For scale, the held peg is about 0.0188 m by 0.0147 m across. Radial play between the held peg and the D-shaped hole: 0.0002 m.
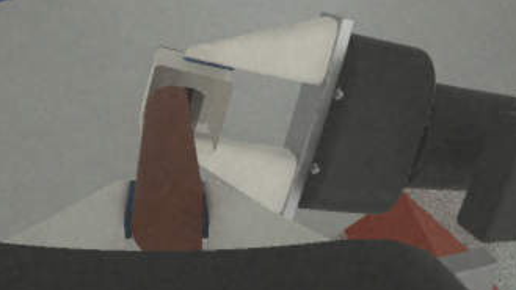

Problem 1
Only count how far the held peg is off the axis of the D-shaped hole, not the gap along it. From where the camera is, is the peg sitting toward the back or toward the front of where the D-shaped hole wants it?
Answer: front
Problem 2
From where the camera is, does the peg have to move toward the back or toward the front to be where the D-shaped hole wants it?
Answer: back
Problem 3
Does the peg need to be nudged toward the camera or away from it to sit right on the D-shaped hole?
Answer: Away from it
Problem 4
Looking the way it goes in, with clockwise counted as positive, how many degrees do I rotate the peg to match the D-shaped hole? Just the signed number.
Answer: +15
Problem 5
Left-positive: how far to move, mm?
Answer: -5.0 mm
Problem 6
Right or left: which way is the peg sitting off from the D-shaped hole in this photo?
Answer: left
